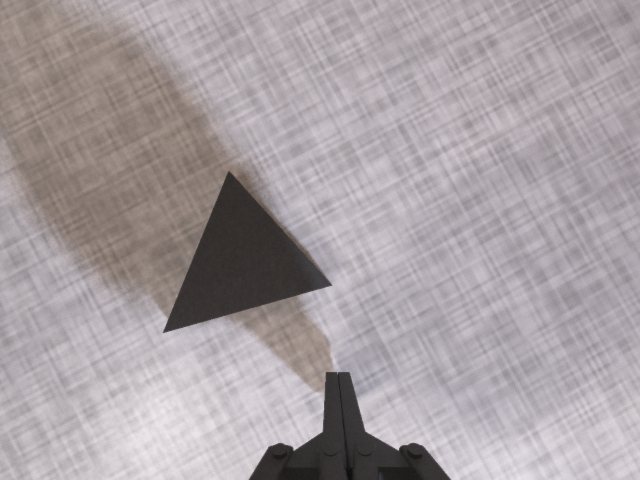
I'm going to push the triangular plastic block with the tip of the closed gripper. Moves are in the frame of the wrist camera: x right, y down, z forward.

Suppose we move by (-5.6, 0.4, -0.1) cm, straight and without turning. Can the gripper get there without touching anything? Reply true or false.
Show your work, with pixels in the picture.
Path of the gripper's tip: (337, 391) to (204, 402)
Height above the table: 0.8 cm to 0.8 cm
Nothing is in the way.
Answer: true
